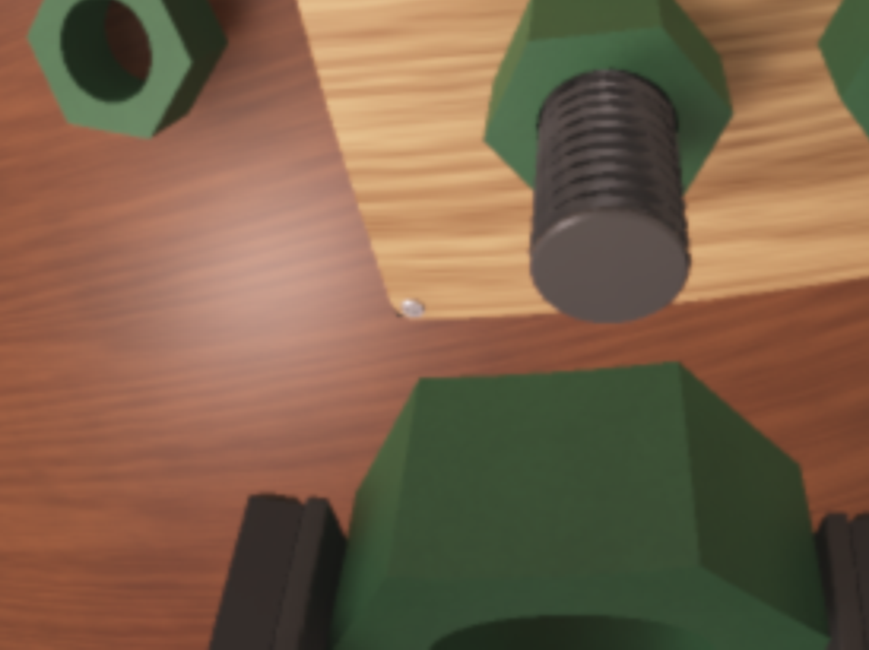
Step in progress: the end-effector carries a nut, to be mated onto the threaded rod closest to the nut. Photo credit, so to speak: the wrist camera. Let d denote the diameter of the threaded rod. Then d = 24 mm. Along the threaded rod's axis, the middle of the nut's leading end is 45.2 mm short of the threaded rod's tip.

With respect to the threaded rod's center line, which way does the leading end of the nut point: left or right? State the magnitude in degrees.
Left, 1°
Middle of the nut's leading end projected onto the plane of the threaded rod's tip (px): (580, 205)
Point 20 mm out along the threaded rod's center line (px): (611, 378)
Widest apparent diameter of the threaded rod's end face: 152 px
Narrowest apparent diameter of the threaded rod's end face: 106 px
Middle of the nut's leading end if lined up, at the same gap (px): (612, 546)
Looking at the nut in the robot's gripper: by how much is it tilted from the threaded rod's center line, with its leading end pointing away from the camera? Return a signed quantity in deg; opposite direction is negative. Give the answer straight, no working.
0
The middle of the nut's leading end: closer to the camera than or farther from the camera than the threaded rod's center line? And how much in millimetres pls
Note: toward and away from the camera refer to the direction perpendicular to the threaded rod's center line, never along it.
Closer, 12.8 mm
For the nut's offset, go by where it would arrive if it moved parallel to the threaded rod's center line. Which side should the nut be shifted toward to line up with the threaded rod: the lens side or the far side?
the far side
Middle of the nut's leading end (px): (573, 487)
